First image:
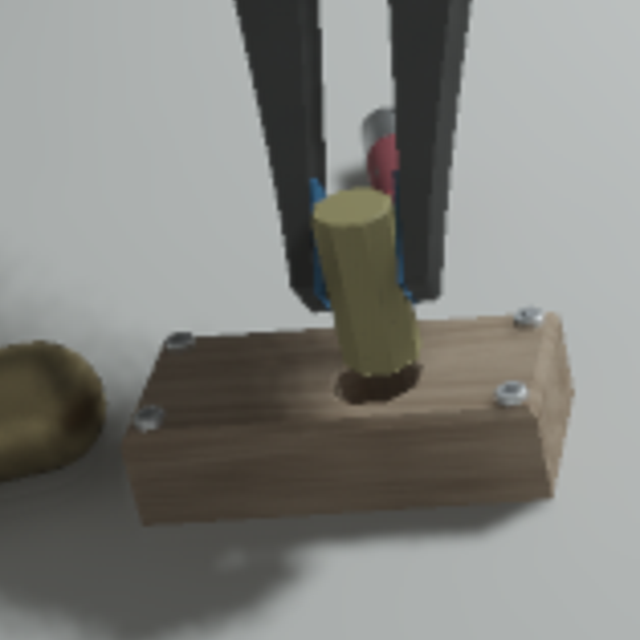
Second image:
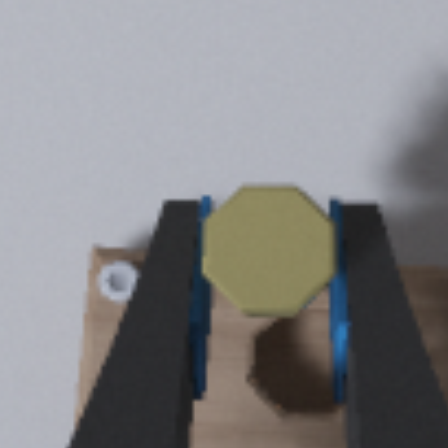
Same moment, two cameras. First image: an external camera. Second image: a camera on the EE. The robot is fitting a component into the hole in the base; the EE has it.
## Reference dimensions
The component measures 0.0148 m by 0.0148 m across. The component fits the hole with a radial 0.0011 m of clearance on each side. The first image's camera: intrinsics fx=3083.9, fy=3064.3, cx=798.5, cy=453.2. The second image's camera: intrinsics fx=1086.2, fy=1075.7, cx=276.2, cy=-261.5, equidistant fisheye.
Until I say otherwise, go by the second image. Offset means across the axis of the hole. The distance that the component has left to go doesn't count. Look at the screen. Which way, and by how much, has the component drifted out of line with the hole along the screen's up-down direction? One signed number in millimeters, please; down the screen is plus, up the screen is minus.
-14 mm
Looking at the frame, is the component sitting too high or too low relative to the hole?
Too high
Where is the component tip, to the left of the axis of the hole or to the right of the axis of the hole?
left
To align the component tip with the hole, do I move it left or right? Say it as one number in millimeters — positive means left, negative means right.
-6
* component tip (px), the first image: (383, 356)
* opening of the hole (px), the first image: (375, 378)
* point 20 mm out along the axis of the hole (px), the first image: (356, 295)
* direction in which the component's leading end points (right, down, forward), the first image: [0.11, 0.83, 0.55]
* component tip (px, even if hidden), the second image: (271, 267)
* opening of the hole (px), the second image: (310, 361)
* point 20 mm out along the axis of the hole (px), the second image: (314, 364)
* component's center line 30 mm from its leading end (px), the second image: (269, 250)
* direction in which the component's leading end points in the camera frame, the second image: [0.00, 0.53, 0.85]
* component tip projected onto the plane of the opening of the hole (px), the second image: (272, 273)
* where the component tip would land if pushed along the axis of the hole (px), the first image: (396, 413)
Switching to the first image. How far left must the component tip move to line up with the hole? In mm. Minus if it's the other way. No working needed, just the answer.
3
